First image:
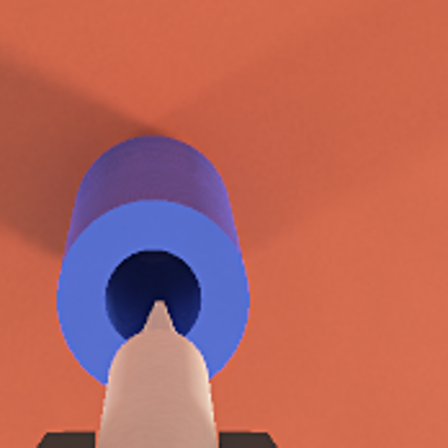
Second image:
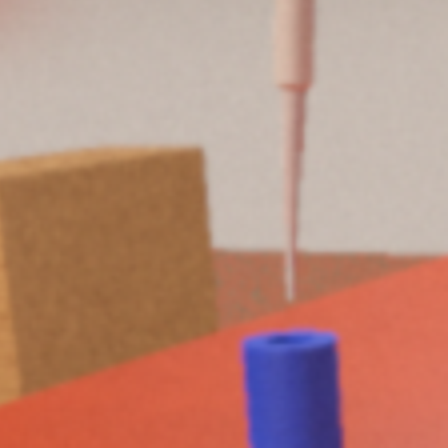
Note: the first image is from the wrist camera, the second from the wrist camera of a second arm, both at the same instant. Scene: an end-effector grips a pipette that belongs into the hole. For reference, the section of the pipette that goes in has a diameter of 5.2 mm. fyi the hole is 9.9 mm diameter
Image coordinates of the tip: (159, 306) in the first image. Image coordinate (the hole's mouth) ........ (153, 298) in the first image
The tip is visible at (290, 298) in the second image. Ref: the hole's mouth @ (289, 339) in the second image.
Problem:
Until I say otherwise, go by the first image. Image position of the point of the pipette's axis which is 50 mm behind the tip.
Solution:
(158, 402)
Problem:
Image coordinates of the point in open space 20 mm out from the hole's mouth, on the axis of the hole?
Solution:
(153, 350)
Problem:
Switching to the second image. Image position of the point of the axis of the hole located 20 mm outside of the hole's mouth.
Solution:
(283, 240)
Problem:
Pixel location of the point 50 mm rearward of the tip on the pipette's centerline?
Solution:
(294, 36)
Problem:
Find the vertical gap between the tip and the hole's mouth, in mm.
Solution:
9 mm
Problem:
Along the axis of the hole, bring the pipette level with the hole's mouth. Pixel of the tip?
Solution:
(292, 340)
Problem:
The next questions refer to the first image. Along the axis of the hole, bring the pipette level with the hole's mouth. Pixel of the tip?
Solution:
(159, 286)
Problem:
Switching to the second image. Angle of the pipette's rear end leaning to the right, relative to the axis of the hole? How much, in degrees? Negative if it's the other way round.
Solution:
+5
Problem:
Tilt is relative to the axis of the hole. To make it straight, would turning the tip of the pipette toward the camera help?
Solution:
Yes
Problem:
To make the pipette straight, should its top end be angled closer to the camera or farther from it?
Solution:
It should be angled farther from the camera.
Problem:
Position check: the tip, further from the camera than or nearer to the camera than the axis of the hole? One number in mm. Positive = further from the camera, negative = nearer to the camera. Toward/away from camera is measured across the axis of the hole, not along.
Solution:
-1
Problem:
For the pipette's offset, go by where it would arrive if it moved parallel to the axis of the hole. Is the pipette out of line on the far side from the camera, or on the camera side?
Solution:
On the camera side, 1 mm.
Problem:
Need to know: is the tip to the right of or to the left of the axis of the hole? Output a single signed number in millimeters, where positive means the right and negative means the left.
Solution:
+1
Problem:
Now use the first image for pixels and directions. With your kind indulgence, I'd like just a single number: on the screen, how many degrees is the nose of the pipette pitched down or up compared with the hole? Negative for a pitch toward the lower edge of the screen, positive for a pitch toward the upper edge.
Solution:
-6°
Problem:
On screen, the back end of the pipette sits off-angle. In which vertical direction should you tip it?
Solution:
Down
